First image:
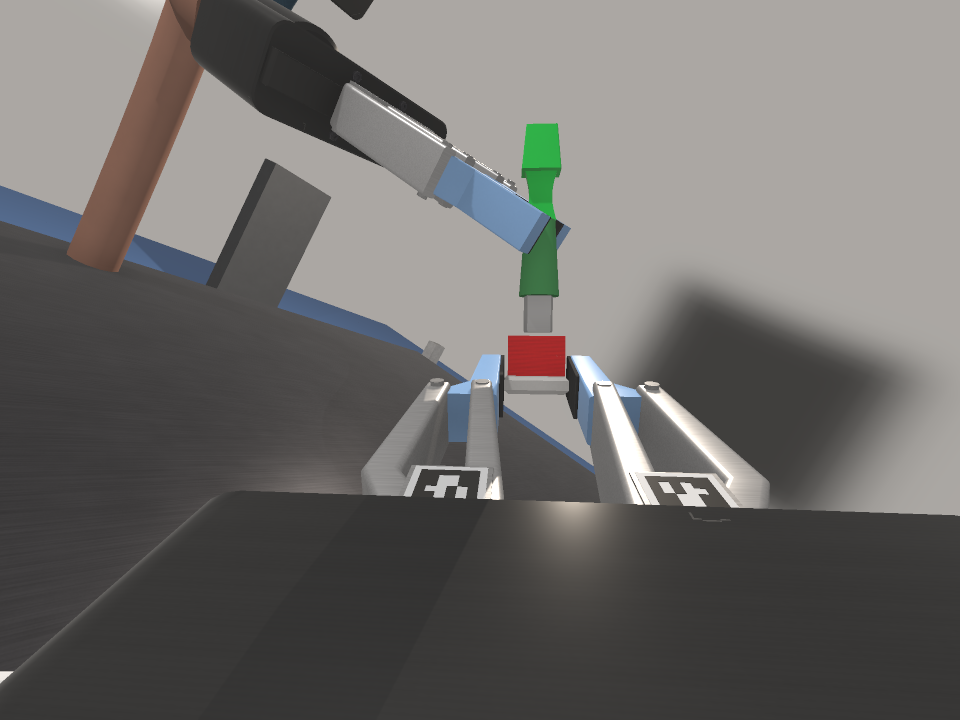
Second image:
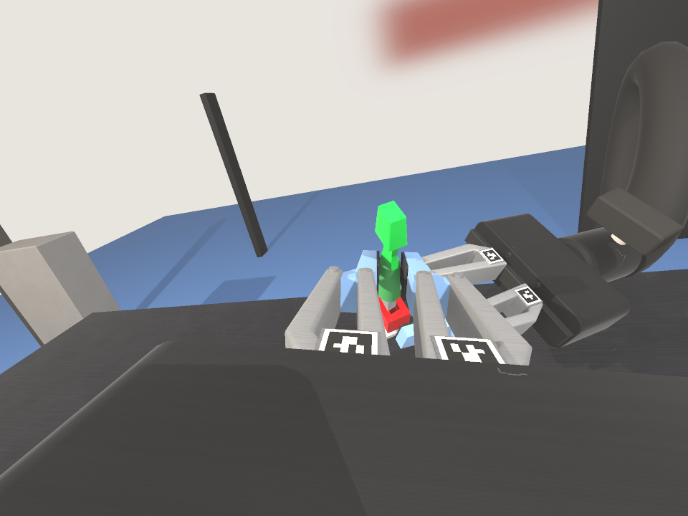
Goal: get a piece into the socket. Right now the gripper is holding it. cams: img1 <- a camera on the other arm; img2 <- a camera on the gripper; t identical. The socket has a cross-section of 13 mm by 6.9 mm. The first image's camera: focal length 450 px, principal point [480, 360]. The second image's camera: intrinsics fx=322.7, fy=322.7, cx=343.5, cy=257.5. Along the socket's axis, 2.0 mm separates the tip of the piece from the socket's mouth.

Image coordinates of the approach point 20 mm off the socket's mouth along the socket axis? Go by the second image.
[392, 289]
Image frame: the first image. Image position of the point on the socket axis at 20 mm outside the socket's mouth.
[536, 289]
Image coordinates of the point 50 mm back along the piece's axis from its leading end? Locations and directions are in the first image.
[540, 215]
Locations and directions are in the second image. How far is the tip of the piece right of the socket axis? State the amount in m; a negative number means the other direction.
-0.0024
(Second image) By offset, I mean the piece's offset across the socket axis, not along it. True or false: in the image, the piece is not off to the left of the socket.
False
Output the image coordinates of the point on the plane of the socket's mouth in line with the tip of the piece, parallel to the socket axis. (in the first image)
[538, 336]
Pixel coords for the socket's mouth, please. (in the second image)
[391, 304]
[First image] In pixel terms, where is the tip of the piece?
[538, 332]
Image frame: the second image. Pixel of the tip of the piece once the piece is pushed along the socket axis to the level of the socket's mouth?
[387, 304]
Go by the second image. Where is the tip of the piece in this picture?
[388, 302]
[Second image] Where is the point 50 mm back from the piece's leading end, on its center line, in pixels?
[389, 258]
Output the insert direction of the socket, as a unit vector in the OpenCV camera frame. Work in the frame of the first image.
[-0.01, 1.00, 0.02]
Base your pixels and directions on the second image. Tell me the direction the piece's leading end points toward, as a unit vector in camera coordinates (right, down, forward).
[0.09, 0.61, 0.79]
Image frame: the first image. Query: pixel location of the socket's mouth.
[535, 336]
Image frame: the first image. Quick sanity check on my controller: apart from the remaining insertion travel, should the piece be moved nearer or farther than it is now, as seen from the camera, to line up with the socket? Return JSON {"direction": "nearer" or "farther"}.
{"direction": "nearer"}
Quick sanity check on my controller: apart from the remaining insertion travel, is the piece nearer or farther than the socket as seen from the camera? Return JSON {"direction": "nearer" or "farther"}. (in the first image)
{"direction": "farther"}
